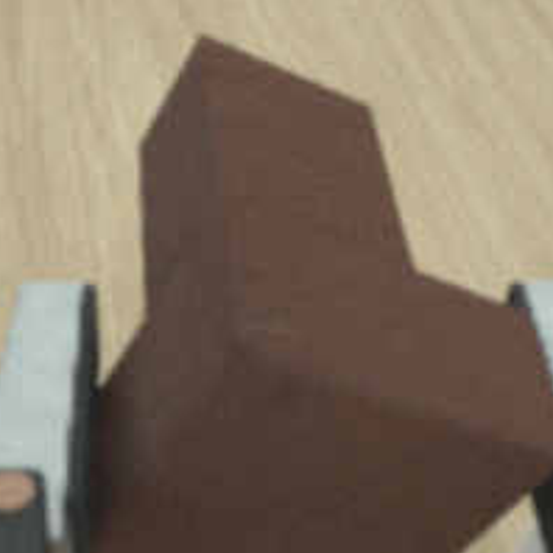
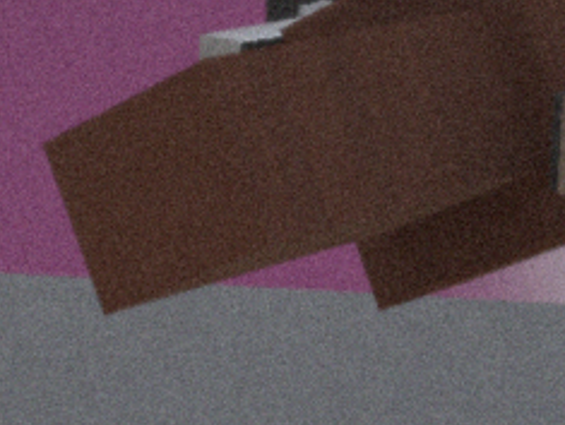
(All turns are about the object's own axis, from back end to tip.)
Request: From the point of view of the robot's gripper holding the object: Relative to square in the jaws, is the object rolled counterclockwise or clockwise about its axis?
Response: clockwise
